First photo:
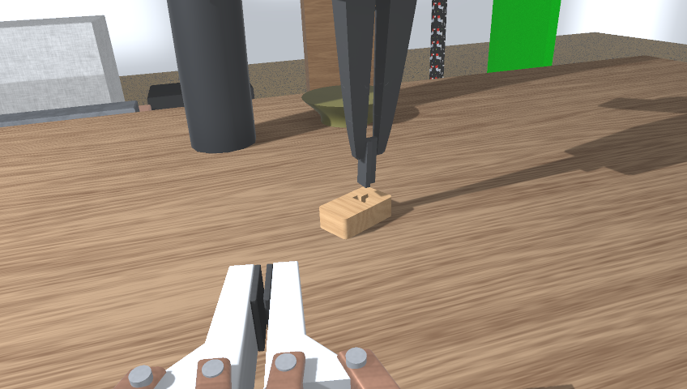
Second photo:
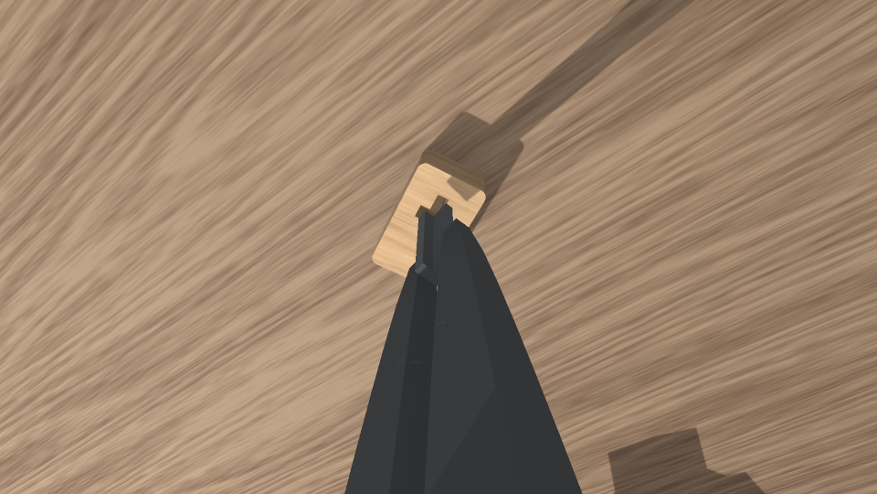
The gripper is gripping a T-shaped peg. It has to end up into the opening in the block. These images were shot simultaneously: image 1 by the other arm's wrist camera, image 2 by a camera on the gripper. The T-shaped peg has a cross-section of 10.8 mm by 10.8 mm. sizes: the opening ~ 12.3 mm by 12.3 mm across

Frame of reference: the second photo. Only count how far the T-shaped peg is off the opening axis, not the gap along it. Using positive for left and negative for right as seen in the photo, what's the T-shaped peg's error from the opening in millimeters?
-1.6 mm
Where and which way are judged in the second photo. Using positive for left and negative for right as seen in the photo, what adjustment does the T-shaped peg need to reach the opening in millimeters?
+1.6 mm
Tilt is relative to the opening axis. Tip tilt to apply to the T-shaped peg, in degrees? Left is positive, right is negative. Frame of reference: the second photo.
-4°
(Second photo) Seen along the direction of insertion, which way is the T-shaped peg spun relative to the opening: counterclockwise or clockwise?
It's spun clockwise.
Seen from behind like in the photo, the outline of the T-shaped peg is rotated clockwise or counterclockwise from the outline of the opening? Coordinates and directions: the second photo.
clockwise
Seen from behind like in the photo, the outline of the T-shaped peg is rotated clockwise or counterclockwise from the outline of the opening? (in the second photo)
clockwise
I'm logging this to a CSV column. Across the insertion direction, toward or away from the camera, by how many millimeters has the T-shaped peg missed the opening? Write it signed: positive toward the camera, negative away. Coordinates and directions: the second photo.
2.9
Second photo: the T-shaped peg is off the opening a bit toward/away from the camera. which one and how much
toward, 2.9 mm
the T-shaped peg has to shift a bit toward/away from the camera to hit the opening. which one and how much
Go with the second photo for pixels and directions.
away, 2.9 mm
